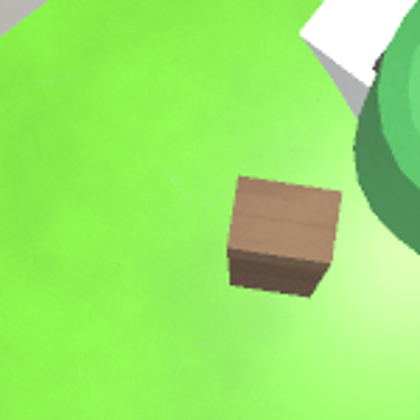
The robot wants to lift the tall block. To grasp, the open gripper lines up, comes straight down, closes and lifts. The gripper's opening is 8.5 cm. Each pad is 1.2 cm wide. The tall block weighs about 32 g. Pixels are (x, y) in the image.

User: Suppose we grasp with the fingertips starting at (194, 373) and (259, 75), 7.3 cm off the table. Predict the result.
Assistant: It's held firmly, and lifts cleanly.
